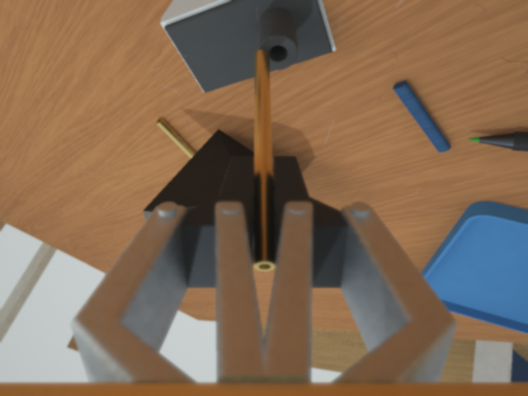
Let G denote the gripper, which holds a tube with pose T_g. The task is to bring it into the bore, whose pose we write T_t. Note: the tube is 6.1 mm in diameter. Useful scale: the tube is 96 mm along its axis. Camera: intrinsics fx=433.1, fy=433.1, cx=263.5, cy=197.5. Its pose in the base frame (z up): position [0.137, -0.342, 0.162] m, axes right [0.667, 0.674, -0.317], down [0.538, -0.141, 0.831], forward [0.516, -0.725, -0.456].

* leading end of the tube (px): (262, 55)
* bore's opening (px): (278, 53)
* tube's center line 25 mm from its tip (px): (262, 96)
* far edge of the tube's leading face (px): (262, 62)
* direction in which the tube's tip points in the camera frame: [-0.01, -0.81, 0.59]
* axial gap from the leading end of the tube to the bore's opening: 1.1 mm
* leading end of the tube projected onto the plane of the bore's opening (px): (261, 54)
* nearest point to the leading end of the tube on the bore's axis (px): (278, 55)

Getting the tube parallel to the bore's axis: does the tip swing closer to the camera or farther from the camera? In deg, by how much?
0 deg

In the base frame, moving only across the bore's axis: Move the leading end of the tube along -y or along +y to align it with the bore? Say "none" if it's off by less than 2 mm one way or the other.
+y

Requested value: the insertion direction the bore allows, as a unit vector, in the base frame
[-0.13, -0.32, -0.94]

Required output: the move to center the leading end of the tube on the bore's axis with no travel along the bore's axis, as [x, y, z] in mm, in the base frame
[4.4, 4.5, -2.2]
